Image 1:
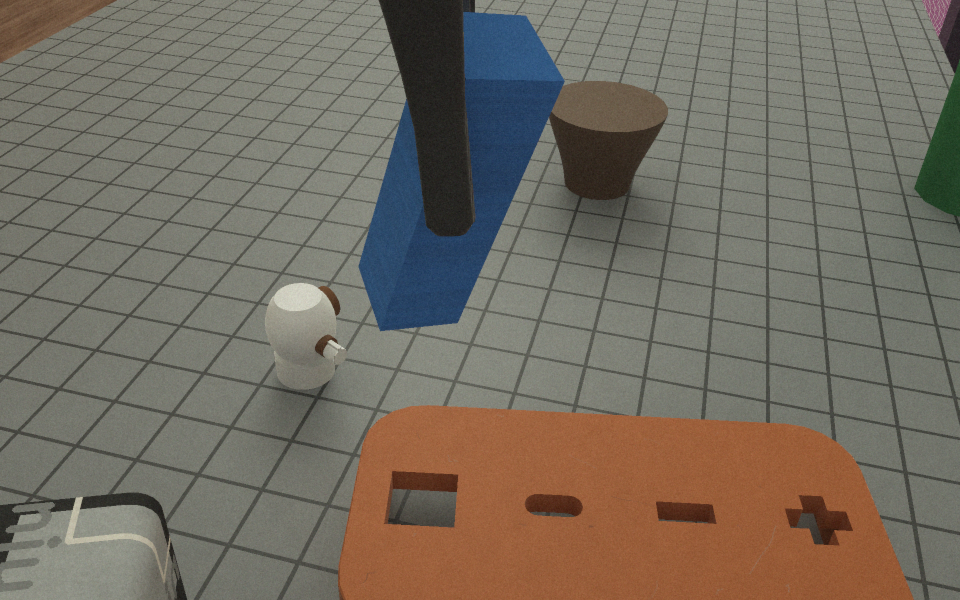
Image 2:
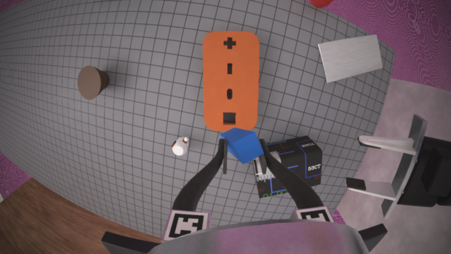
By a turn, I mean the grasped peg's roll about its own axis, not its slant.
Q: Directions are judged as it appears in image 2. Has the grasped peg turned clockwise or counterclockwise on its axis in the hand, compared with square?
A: Counterclockwise
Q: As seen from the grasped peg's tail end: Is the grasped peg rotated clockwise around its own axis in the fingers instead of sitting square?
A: No
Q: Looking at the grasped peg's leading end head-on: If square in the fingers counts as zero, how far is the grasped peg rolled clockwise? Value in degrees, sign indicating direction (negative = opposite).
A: 26
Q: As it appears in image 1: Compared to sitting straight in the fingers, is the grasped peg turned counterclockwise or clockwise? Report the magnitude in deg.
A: Counterclockwise, 26°
